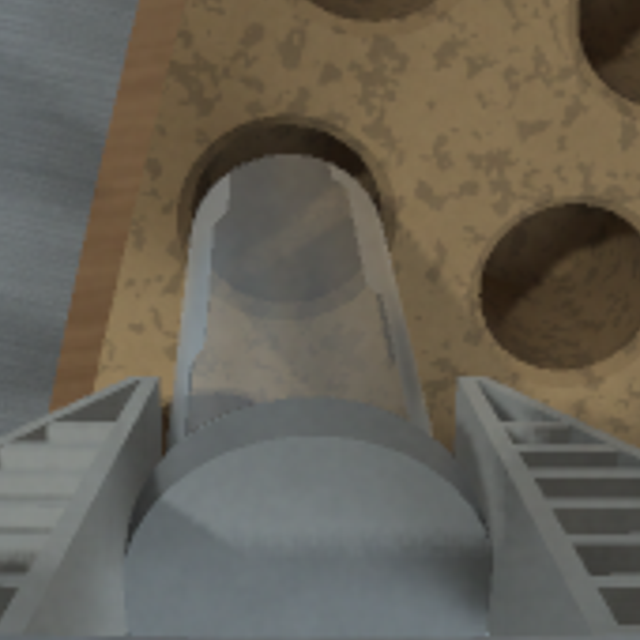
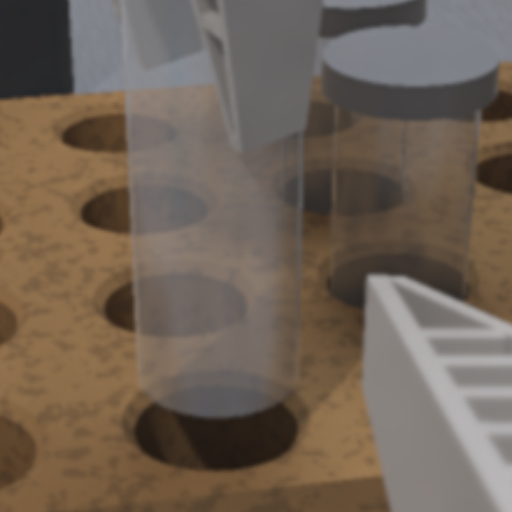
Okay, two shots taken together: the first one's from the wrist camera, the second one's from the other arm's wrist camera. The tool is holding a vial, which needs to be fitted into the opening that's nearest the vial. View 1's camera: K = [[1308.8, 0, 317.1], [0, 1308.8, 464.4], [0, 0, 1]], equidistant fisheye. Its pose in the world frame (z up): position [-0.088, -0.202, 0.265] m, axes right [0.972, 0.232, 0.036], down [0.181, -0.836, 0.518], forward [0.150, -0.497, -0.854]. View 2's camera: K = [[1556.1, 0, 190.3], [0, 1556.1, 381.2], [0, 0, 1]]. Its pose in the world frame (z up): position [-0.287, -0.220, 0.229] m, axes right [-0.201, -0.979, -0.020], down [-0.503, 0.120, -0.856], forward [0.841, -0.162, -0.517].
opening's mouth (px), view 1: (286,220)
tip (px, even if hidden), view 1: (286,243)
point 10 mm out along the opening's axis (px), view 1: (287,246)
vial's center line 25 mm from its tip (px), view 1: (291,319)
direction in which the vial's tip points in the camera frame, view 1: [-0.04, -0.52, 0.85]
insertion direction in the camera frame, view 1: [-0.04, -0.52, 0.85]
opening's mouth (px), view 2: (216,418)
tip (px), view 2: (218,379)
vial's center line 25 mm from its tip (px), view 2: (216,243)
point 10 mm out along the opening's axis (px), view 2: (215,367)
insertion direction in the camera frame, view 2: [0.02, 0.86, 0.52]
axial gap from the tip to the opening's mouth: 0.0076 m
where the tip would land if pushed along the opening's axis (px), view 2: (219,417)
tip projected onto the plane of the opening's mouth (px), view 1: (286,224)
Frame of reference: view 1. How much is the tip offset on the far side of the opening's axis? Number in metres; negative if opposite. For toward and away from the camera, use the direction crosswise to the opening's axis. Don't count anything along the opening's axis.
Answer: 0.0005
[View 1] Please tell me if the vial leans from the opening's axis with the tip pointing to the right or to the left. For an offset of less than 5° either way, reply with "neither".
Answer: neither
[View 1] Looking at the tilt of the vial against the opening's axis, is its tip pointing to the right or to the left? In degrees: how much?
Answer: 0°
